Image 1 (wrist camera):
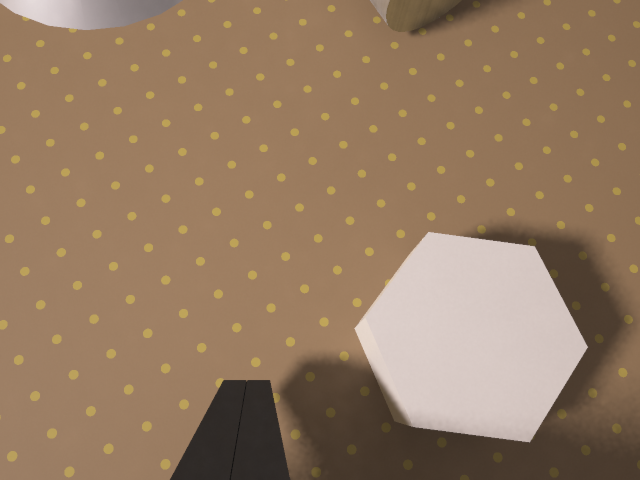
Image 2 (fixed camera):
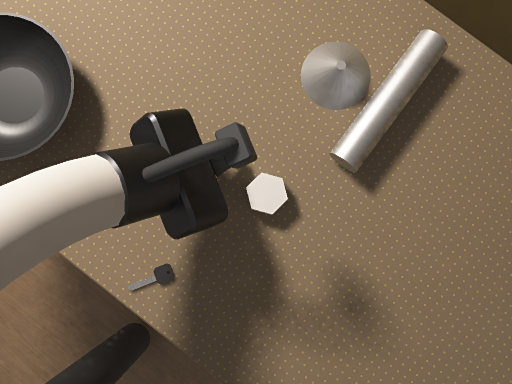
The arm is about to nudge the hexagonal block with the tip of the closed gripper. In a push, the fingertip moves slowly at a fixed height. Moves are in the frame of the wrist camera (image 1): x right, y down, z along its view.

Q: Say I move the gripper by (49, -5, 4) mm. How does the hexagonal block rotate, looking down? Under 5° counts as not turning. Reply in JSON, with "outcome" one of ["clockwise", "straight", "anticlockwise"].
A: {"outcome": "anticlockwise"}

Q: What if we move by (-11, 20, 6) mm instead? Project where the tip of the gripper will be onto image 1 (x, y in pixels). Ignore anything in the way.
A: (202, 469)

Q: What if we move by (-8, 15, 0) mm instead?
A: (212, 458)

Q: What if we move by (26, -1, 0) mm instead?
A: (364, 385)
